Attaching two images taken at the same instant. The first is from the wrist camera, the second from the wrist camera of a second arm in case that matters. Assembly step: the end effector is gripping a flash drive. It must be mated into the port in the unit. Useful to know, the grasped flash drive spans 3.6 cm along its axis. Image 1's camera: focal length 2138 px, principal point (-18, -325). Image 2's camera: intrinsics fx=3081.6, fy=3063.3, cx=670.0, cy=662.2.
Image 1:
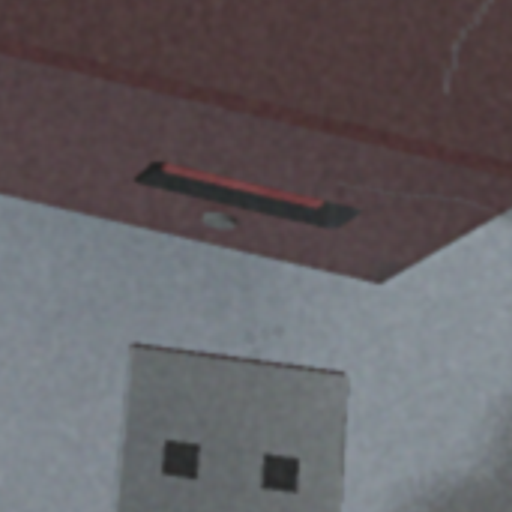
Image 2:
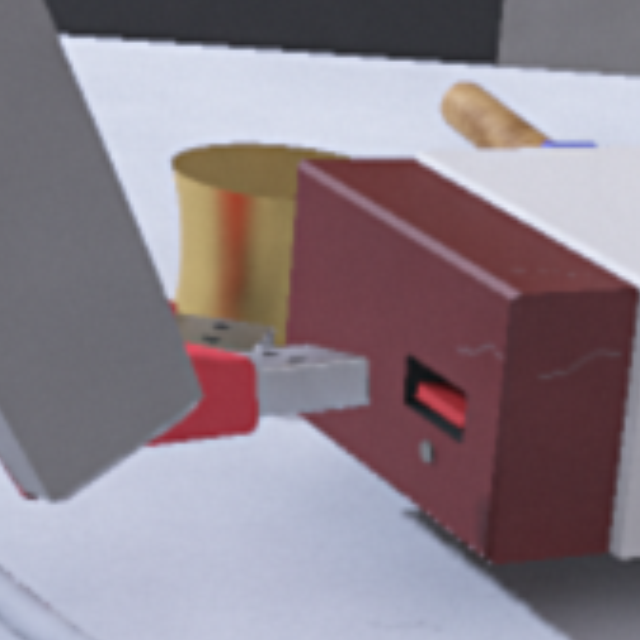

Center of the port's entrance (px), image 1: (246, 196)
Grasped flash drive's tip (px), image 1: (235, 363)
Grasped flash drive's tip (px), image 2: (339, 374)
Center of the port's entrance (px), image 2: (434, 398)
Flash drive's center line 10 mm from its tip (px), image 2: (243, 385)
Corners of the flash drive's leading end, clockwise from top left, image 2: (308, 344), (368, 357), (371, 405), (310, 390)
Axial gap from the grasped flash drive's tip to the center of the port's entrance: 10.3 mm
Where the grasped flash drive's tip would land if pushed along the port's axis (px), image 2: (435, 368)
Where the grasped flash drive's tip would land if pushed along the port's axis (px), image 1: (257, 182)
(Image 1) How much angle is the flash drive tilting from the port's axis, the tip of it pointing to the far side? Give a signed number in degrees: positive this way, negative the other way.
-2
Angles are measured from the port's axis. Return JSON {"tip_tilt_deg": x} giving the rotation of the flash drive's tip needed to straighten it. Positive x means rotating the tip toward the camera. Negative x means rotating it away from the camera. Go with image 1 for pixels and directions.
{"tip_tilt_deg": -2}
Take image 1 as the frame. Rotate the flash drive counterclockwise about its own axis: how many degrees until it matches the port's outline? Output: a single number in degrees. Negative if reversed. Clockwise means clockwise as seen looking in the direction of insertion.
-12
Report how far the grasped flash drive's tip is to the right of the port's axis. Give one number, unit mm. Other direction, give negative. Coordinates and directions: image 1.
0.6
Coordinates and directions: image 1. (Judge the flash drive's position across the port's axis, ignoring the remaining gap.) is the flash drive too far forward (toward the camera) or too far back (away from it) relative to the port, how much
too far forward, 2.9 mm
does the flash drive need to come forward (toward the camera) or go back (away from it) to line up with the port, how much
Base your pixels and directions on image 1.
back, 2.9 mm
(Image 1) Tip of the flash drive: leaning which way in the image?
Left
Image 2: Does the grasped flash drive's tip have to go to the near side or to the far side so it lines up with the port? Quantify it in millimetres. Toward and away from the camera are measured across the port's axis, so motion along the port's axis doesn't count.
0.8 mm to the far side
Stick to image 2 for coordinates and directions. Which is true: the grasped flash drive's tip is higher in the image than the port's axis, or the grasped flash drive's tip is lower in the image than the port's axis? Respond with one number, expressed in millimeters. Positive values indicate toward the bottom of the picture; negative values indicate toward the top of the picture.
-2.8
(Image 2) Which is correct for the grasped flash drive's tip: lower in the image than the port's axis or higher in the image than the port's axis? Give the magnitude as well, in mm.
2.8 mm higher
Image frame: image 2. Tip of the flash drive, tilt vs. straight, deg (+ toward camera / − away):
-2°
